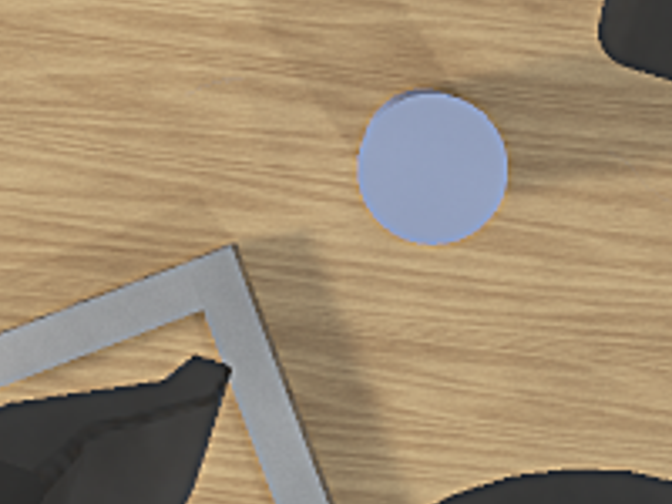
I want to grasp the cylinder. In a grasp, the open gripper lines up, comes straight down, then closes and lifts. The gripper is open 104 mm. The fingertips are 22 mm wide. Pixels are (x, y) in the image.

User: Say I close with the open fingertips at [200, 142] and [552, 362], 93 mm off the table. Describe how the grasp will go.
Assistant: A finger catches its edge, and pushes it aside.
